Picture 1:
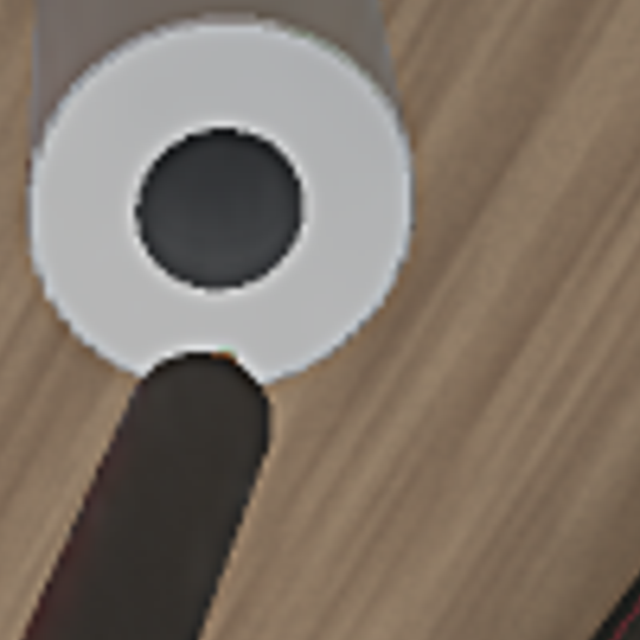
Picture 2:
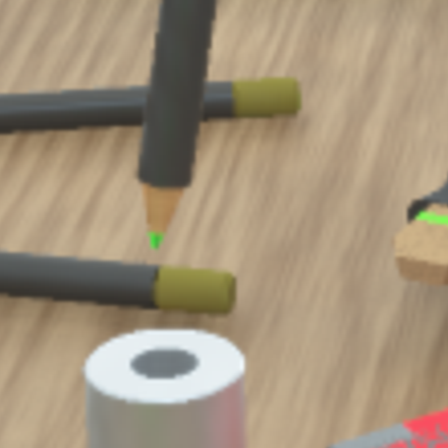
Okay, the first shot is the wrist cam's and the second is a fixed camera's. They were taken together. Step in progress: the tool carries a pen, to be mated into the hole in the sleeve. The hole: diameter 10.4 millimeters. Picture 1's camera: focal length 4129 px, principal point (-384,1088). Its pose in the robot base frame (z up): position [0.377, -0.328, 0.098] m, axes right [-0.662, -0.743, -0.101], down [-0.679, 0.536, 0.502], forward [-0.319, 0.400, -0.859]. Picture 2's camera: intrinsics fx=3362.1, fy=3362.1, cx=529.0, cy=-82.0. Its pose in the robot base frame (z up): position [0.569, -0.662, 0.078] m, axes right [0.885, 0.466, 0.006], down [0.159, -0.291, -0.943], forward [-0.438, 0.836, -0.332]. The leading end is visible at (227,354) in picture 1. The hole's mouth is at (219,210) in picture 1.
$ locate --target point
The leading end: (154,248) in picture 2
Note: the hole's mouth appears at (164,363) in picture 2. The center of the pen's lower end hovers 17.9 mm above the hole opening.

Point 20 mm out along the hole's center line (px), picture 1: (228,320)
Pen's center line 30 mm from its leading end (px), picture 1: (147,551)
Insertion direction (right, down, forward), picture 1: [0.10, -0.50, 0.86]
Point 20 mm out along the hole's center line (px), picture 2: (160,242)
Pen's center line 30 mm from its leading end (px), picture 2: (180,60)
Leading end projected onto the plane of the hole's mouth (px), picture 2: (158,355)
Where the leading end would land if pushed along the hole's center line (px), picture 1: (219,254)
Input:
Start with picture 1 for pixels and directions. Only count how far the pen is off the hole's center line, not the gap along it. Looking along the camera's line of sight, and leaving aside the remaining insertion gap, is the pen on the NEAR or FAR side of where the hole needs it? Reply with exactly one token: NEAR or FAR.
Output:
FAR
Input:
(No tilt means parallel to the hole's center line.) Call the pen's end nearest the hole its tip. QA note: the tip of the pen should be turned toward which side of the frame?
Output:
Left
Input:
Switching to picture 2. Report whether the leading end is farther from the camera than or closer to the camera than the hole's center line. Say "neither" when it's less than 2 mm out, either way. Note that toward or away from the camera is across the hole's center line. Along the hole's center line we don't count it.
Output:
Farther
